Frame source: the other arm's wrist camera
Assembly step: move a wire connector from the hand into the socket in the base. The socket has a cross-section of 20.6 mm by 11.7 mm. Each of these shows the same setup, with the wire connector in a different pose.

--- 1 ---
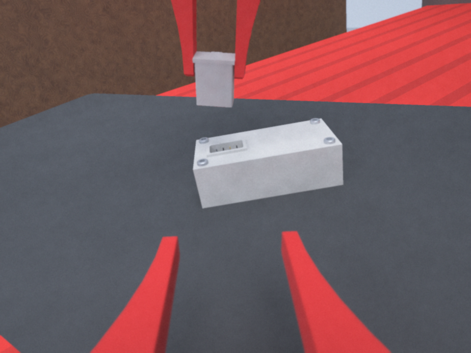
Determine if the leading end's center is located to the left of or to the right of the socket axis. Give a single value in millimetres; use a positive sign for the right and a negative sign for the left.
-1.2
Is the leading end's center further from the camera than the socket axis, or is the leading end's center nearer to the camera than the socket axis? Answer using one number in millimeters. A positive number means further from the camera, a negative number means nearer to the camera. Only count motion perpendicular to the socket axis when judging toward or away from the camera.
-4.8
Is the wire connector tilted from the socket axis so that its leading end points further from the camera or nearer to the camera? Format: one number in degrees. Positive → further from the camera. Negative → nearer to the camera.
10
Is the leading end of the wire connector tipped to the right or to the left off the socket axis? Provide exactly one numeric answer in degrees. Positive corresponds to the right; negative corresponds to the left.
-10
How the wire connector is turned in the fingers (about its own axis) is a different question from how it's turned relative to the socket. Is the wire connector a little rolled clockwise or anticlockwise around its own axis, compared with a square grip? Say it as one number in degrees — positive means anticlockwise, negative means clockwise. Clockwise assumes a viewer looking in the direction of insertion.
0
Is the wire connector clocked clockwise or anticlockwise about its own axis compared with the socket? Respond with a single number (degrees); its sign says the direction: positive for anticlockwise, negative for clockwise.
-9

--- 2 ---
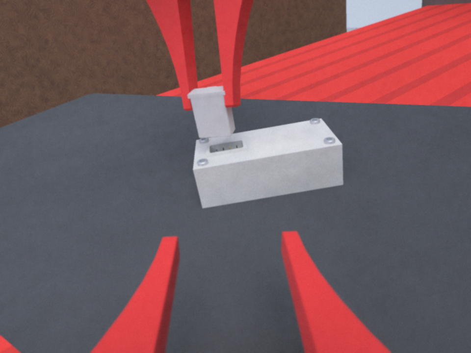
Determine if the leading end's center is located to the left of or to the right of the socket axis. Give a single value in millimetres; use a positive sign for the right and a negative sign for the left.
-3.7
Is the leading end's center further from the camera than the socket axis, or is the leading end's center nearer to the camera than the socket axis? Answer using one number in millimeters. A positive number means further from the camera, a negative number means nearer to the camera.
-3.8
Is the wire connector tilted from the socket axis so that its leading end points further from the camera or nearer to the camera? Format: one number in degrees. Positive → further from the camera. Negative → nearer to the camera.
0
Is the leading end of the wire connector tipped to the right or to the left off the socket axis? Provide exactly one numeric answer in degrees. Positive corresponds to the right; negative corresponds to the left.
0
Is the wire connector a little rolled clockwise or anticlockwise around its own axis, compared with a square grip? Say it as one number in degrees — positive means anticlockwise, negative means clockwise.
11
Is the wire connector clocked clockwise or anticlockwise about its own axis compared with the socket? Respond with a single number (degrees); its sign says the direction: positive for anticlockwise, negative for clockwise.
-16

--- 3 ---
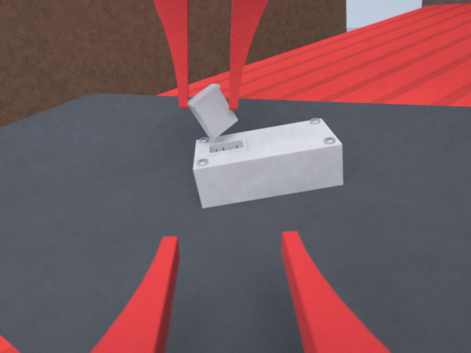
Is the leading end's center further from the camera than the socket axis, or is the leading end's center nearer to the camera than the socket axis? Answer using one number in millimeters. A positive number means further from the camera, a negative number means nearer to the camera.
14.3
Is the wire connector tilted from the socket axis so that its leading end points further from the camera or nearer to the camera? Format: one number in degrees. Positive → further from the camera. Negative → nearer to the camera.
1
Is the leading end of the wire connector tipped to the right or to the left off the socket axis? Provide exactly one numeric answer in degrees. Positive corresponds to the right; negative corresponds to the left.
20
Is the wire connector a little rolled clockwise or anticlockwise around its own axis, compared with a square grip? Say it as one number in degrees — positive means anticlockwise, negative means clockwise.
28
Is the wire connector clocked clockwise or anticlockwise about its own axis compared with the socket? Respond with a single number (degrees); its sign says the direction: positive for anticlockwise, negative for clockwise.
27

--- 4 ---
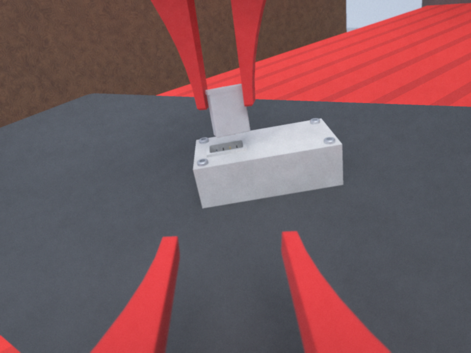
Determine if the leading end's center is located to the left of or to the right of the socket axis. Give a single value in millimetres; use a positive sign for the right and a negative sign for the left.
4.8
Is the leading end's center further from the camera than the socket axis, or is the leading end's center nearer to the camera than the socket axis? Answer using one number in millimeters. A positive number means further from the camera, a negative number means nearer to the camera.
-7.0
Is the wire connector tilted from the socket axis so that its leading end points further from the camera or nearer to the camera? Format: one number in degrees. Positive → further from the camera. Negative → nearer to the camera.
-10
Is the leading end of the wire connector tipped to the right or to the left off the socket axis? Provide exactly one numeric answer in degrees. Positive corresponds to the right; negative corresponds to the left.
-1
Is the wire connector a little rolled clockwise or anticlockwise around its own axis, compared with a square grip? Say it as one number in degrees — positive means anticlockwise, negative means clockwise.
25
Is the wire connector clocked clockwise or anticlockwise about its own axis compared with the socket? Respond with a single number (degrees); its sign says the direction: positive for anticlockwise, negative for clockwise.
12

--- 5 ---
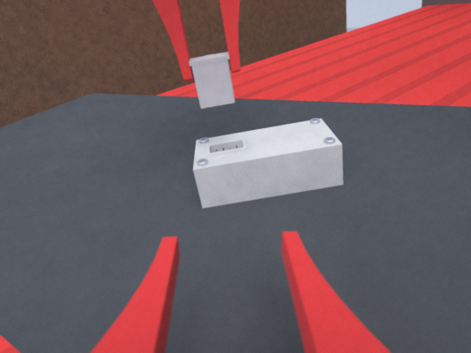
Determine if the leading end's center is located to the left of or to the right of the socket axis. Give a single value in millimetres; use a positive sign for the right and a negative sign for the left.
0.0
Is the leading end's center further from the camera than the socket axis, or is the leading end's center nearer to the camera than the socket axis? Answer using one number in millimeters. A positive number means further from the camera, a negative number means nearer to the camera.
0.0
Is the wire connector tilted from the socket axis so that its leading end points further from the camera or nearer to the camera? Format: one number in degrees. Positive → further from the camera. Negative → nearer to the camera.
0
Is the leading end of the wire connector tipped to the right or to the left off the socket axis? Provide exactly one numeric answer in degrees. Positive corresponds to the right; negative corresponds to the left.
0
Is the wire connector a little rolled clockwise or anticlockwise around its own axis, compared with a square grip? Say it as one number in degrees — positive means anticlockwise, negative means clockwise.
0
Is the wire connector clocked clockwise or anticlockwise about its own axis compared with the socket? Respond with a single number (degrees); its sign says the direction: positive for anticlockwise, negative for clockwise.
0

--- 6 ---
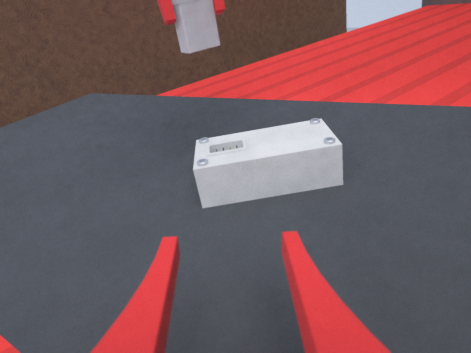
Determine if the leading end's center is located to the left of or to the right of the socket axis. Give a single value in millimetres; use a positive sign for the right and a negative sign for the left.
-3.6
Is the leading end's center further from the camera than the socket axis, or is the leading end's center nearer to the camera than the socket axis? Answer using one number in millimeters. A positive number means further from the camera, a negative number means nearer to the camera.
5.1
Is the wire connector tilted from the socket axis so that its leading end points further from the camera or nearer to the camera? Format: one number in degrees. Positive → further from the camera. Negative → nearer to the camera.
0
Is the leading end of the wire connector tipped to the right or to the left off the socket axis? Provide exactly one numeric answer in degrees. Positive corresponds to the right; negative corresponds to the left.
0
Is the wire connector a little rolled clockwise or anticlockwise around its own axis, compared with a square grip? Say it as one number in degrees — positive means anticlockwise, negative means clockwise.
15
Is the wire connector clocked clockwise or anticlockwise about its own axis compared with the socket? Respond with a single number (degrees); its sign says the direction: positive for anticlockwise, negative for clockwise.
30

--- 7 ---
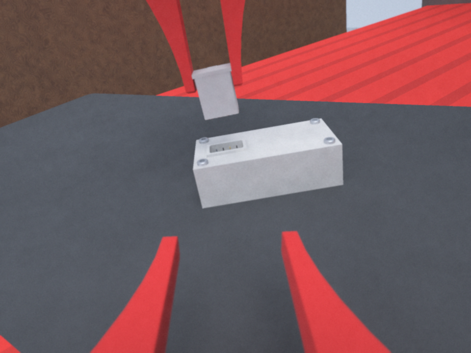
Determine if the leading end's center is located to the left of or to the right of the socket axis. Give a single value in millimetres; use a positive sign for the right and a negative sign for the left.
1.2
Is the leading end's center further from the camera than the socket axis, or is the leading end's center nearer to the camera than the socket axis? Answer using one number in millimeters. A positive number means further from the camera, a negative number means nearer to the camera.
-1.8
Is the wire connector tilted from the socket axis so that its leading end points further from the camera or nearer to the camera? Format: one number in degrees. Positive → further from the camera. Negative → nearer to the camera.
0
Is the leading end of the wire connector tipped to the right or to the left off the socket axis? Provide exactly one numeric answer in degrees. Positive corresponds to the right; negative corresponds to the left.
2
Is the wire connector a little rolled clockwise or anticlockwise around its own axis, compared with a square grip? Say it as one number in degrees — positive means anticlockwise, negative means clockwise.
0
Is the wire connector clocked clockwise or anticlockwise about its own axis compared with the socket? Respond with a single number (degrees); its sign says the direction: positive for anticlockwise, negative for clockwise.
-3

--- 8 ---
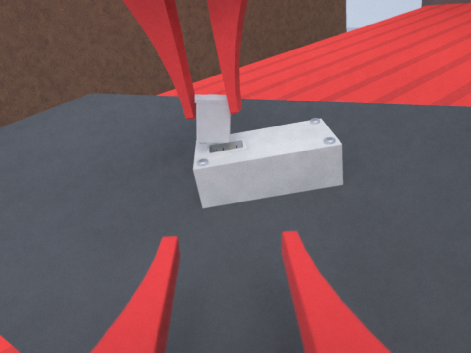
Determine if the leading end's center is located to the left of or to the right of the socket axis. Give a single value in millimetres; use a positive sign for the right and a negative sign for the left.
-7.0
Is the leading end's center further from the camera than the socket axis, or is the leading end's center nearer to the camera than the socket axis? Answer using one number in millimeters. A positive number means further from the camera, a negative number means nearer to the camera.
2.4
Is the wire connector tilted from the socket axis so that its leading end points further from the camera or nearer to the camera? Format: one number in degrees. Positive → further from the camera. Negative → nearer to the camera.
0
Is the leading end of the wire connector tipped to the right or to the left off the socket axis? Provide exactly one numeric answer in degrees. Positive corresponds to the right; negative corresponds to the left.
-12
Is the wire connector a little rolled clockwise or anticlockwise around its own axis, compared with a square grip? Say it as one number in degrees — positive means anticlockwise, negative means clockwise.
20
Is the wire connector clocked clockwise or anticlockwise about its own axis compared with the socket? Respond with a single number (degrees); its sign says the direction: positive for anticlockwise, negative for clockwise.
2
